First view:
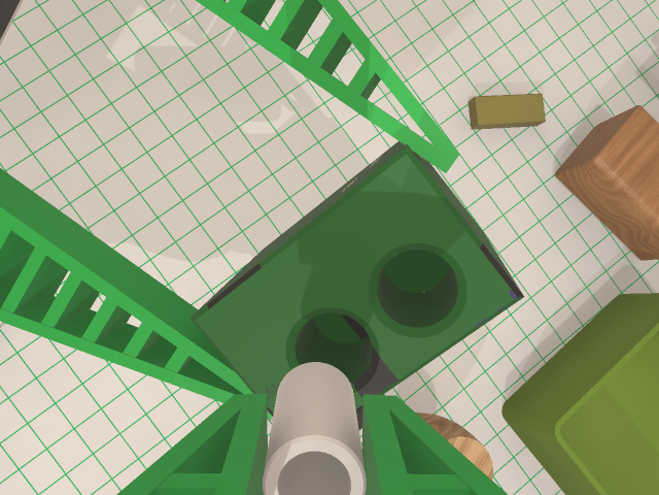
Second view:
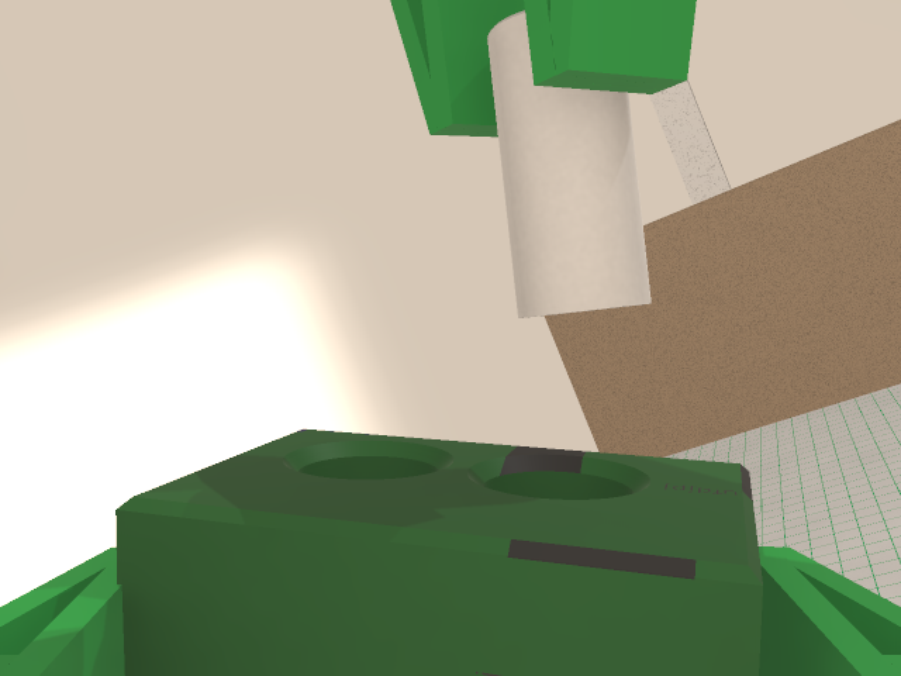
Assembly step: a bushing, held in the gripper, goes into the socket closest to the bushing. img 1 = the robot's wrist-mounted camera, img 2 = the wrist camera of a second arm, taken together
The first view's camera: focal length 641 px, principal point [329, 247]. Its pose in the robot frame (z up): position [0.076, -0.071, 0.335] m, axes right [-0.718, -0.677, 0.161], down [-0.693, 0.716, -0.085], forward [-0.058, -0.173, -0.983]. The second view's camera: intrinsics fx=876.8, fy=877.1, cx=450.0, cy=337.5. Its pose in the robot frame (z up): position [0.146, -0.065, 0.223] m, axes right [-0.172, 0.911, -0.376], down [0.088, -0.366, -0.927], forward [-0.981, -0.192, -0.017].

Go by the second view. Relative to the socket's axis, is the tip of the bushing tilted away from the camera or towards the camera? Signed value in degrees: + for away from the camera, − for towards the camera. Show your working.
If it were straight, the bushing would be seen about 87° from end-on
It's seen about 90° from end-on
Its tail end leans 90 - 87 = 3° away from the camera, so its tip points towards the camera
Final answer: -3
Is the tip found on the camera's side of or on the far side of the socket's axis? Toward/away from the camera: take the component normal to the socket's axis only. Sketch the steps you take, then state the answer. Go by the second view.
The second view: tip at [583, 311], socket at [557, 474]
The first view: tip at [315, 399], socket at [332, 352]
Let g be the gap along the axis, d the offset away from the second view's camera, and s the offset to the right in the second view
s ≈ 2.3 mm
In the second view it looks 17.2 mm out along the axis: 0.97 g + 0.24 d = 17.2
In the first view it looks -0.4 mm across the axis (right is positive): 0.9 d - 0.43 s = -0.4
Solving: g = 17.6 mm, d = 0.7 mm
Final answer: far side
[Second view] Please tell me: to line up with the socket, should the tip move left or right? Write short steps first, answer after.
Tip at [583, 311], socket at [557, 474]
Gap along the axis ≈ 17.6 mm
Pushed straight in, it lands at [579, 474]
Its miss has a component of 21.4 px right
Scale that way ≈ 9.41 px/mm
Offset = 21.4 / 9.41 = 2.3 mm
Final answer: left
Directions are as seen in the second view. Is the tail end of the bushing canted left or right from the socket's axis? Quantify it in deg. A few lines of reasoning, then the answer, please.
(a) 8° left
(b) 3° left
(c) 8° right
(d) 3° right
Tip at [583, 311]
20 mm back along its center line: [563, 122]
If it were straight, that would be at [589, 118]
The difference has a component of 26.0 px left
At about 9.66 px/mm, that's 26.0 / 9.66 = 2.7 mm
Its tail end leans asin(2.7 / 20) = 8° that way, so its tip points right
Final answer: a
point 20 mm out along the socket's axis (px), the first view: [319, 394]
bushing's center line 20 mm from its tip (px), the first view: [314, 450]
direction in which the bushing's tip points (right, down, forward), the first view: [-0.02, -0.15, 0.99]
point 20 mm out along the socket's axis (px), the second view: [562, 287]
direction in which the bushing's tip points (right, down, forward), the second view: [0.11, 0.99, 0.01]
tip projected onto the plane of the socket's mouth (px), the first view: [327, 362]
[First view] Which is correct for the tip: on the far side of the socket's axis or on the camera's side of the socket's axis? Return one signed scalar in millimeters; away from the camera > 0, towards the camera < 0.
2.3
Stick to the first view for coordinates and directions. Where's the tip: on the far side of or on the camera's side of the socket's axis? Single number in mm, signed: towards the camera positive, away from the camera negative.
-2.3
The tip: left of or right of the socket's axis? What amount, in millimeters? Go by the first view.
0.4 mm left
